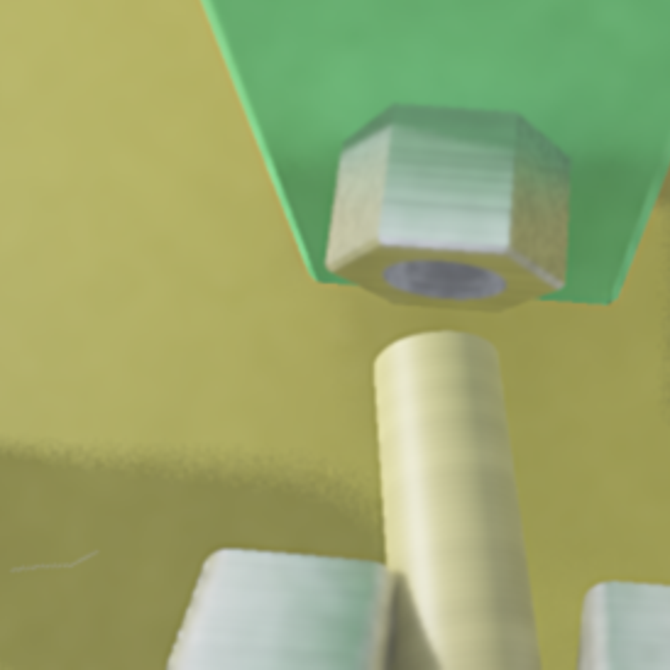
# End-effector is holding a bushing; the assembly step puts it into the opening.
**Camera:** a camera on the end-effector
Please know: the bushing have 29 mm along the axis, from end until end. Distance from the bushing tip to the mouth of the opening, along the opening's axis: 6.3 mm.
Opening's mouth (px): (444, 280)
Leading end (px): (436, 363)
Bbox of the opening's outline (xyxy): [383, 260, 505, 298]
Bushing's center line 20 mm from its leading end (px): (467, 662)
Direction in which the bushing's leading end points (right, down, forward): [-0.11, -0.76, 0.64]
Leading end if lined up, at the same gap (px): (436, 366)
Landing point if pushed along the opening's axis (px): (444, 276)
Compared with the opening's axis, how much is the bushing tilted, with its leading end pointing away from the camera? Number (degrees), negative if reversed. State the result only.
15
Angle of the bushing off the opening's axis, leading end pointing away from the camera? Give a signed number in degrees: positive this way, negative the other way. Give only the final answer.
15
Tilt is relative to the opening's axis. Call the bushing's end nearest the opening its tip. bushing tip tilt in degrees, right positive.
-10
